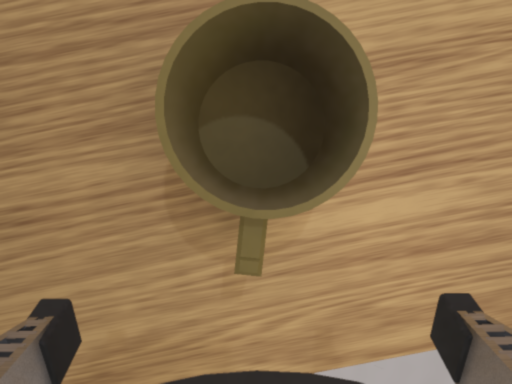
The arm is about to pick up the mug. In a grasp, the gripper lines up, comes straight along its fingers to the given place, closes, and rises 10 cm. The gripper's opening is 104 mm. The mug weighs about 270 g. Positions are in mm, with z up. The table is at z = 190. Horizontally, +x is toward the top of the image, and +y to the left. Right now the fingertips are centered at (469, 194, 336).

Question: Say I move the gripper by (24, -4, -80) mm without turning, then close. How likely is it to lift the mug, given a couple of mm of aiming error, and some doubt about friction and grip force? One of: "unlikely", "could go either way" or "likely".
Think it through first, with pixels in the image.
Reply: Open fingertips: (155, 204) and (370, 202)
Their height above the table: 66 mm
Way in: clear.
The fingers overlap it by 28 mm from their tips.
Width at the pads: 49 mm
Once gripped, the pads press on it head-on.
Weight: about 270 g
Center of mass: (261, 131)
The pads can hold that.
Answer: likely

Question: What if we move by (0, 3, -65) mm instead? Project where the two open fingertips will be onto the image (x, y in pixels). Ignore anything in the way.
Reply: (132, 260) and (362, 257)

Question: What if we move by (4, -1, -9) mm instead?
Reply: (91, 295) and (423, 290)
